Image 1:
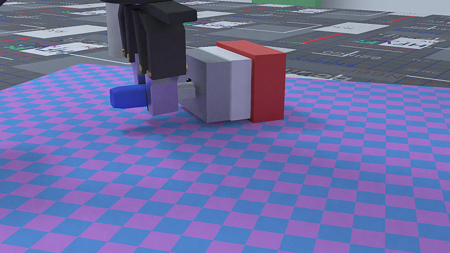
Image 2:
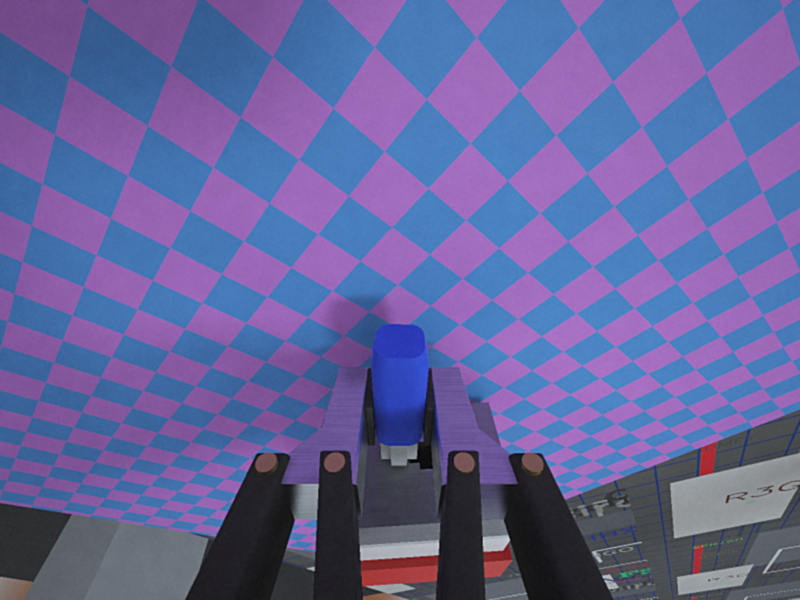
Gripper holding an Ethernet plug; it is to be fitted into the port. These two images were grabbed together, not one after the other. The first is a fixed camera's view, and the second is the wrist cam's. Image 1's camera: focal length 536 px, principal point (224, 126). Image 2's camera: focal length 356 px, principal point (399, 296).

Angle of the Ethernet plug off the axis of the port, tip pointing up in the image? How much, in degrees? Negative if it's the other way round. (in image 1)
0

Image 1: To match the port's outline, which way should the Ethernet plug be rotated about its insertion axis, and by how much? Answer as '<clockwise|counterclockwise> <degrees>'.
counterclockwise 3

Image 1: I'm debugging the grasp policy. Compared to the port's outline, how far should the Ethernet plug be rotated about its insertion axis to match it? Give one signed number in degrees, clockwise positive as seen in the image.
-3°

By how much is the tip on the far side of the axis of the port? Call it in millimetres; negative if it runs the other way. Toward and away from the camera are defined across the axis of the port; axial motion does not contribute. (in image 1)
-9.1

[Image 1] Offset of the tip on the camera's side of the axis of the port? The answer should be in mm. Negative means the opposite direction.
9.1

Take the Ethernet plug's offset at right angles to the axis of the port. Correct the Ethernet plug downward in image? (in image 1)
No

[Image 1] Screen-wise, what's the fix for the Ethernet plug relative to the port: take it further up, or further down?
Take it further up on the screen.
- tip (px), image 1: (192, 90)
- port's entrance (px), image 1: (189, 86)
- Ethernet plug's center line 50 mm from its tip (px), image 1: (119, 97)
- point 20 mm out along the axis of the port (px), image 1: (162, 89)
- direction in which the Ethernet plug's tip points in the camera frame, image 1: [0.91, -0.12, 0.40]
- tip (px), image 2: (399, 449)
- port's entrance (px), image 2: (426, 451)
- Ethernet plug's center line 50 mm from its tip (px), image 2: (399, 352)
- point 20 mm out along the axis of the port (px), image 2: (430, 420)
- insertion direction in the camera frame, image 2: [0.00, 0.76, 0.65]
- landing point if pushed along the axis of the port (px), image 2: (398, 451)
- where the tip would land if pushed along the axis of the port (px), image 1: (194, 90)
